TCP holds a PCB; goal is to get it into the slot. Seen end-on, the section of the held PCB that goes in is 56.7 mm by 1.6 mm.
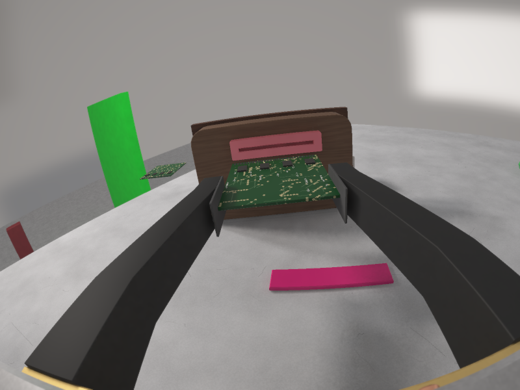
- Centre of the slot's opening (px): (276, 146)
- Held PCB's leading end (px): (274, 159)
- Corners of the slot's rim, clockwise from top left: (238, 148), (313, 140), (313, 143), (239, 152)
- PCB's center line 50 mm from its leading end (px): (277, 190)
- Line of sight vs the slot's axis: 13.6°
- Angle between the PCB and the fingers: 1.6°
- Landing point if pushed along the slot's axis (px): (273, 149)
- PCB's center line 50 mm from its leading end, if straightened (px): (277, 188)
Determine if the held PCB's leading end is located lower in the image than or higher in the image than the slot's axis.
Lower
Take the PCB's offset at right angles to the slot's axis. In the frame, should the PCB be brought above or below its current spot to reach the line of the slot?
Above
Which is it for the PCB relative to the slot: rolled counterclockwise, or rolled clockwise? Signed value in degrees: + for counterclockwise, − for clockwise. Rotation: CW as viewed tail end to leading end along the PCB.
0.1
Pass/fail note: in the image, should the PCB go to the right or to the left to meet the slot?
To the right
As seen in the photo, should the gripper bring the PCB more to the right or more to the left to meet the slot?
It should bring it more to the right.
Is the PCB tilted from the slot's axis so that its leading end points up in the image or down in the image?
Up
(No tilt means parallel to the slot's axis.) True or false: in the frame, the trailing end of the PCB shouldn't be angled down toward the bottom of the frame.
True
